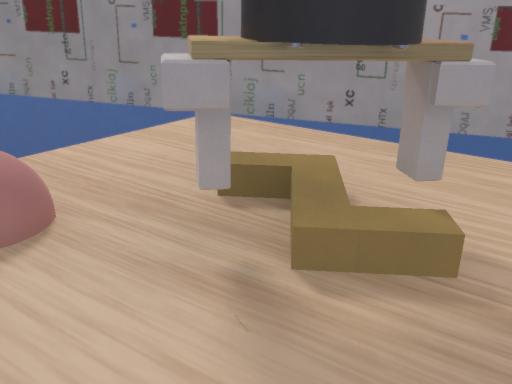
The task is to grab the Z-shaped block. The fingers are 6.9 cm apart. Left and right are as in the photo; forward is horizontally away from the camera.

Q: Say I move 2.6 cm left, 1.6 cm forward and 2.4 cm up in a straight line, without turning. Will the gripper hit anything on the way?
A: No.
